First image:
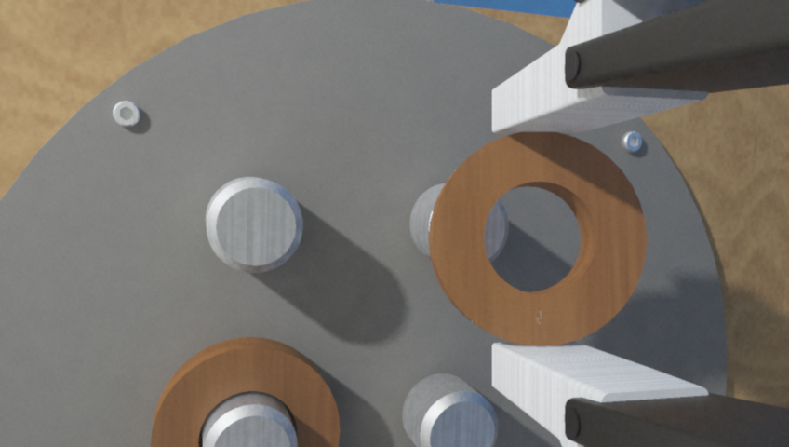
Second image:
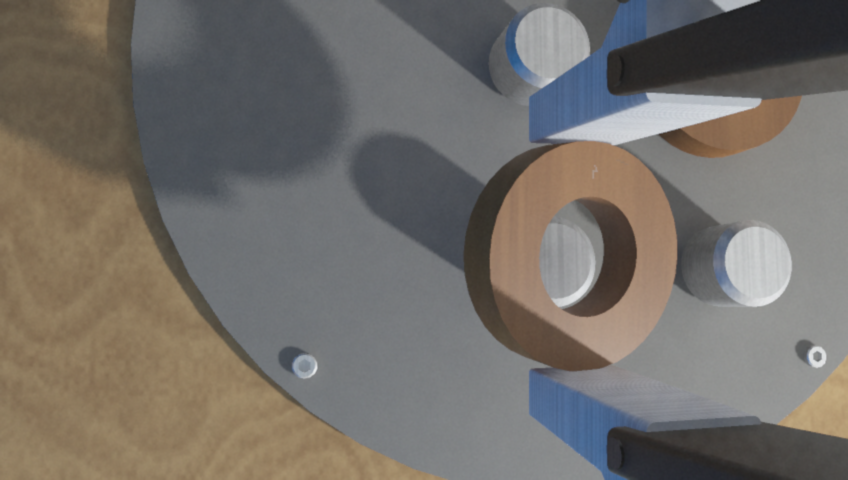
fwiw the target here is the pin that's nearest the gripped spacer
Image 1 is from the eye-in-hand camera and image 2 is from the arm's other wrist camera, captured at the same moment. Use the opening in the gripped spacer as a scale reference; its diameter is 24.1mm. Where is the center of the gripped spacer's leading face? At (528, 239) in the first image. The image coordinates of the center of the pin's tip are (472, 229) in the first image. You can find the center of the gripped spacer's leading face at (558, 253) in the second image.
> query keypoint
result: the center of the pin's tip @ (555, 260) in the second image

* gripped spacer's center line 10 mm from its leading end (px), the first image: (539, 237)

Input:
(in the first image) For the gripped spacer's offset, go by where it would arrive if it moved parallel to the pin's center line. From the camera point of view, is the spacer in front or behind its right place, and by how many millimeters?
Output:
Behind, 6 mm

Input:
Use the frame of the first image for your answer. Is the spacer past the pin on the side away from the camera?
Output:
Yes
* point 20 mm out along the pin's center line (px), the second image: (588, 255)
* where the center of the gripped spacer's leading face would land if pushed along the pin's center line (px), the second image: (530, 258)
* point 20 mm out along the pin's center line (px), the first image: (507, 237)
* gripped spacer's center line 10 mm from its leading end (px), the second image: (587, 256)
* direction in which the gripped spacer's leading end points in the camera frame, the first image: [-0.03, 0.05, 1.00]

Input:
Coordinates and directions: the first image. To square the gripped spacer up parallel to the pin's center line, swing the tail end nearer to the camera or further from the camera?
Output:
further
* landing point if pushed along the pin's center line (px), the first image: (494, 231)
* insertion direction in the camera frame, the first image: [-0.29, -0.09, 0.95]
